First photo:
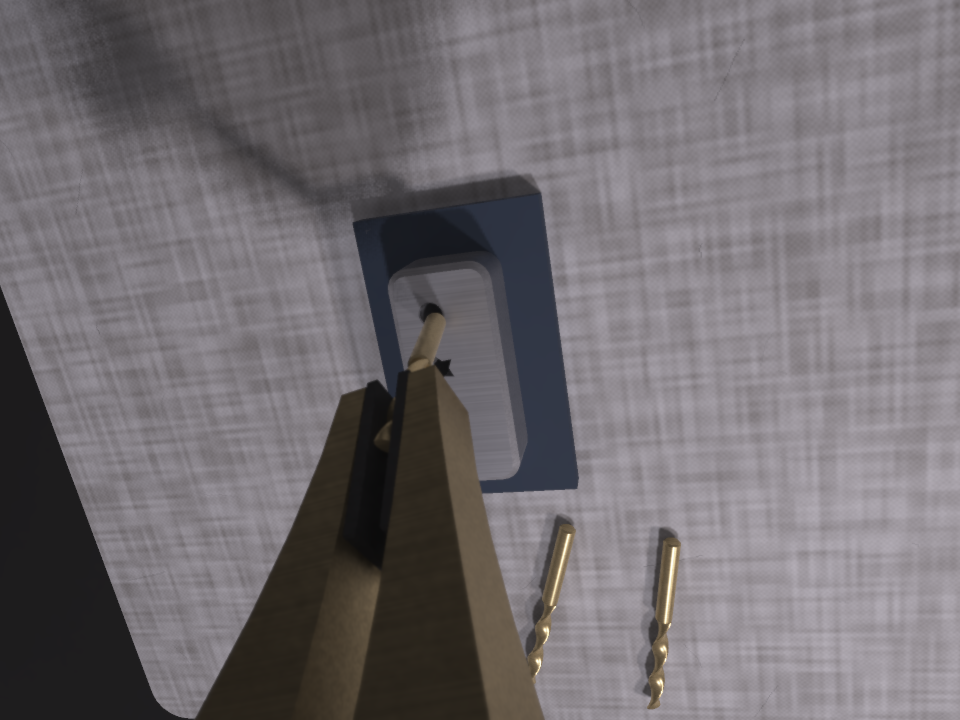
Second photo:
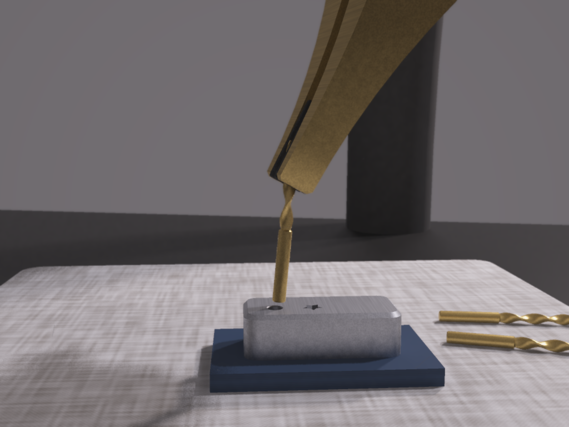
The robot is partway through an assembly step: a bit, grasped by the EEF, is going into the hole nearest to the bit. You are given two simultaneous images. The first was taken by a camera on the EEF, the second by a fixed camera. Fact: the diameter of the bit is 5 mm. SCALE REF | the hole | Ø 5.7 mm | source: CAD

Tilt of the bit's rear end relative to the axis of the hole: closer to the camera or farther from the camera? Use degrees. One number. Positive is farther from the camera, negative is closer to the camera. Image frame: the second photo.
7
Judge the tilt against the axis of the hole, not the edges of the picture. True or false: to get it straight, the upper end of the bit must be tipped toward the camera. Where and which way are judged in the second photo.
True
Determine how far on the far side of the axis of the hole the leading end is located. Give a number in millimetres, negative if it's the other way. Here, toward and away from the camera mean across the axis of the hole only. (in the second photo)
1.6
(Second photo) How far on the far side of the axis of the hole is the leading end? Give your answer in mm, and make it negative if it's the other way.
1.6
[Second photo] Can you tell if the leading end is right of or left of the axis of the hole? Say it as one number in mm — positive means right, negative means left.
1.4
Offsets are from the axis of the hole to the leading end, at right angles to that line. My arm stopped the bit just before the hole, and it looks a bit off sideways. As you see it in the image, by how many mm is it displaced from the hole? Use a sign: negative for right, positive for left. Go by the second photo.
-1.4 mm
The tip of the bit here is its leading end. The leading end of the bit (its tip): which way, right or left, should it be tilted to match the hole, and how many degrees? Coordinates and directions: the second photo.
Right, 5°
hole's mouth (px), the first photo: (430, 314)
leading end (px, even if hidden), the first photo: (435, 321)
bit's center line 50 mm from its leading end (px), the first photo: (399, 417)
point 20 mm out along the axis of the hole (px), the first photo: (406, 337)
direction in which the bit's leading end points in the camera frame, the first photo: [0.07, -0.40, 0.91]
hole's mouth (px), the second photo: (274, 307)
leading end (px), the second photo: (278, 301)
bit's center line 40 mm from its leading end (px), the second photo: (288, 195)
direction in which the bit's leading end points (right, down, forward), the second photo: [-0.09, 1.00, 0.02]
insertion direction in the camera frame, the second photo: [0.00, 0.99, 0.14]
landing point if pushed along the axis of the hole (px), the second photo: (278, 306)
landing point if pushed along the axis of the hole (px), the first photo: (437, 320)
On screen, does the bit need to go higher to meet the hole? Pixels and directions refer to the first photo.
Yes
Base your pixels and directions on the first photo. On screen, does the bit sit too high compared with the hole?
No
